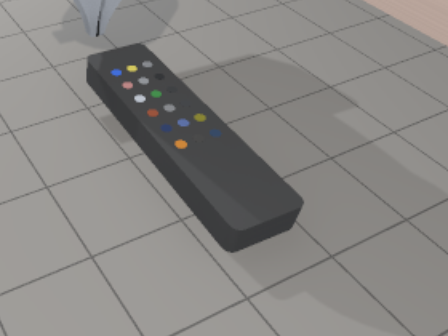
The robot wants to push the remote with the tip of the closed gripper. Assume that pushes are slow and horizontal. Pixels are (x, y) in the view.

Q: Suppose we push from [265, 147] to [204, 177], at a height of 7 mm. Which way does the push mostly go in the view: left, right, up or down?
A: left

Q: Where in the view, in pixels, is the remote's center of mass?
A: [177, 131]

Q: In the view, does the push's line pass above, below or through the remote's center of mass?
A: Below it

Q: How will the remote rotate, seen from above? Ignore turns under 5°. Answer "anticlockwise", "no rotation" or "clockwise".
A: clockwise
